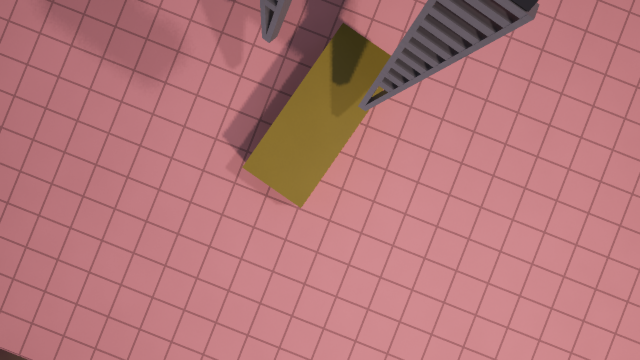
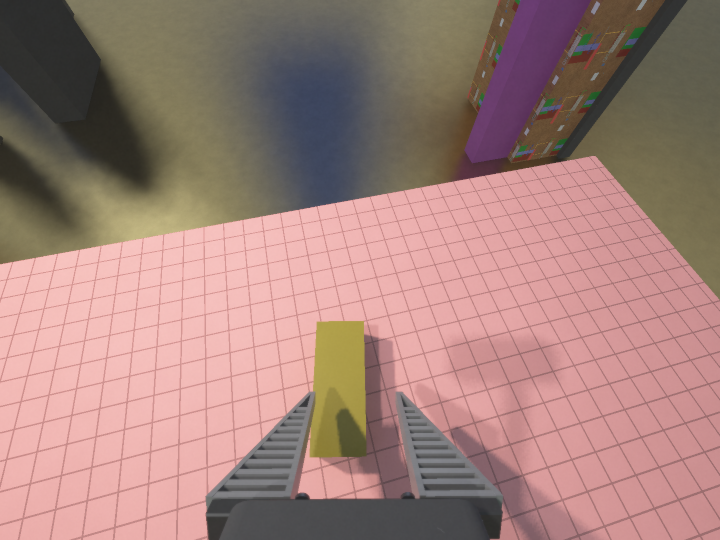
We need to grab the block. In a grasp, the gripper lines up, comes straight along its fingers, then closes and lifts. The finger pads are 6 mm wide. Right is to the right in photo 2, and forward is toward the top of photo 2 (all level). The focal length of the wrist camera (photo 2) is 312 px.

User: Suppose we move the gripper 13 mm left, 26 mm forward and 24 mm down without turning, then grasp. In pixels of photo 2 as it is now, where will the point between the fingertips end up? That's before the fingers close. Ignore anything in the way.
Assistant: [336, 358]

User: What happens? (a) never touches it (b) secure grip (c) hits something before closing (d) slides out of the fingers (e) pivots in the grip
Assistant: b

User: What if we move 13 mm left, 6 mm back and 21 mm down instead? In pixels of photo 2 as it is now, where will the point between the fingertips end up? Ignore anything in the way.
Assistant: [333, 412]

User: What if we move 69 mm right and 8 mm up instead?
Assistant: [484, 395]

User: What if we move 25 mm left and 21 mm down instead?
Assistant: [313, 400]

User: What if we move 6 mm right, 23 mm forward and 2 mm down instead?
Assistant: [365, 354]
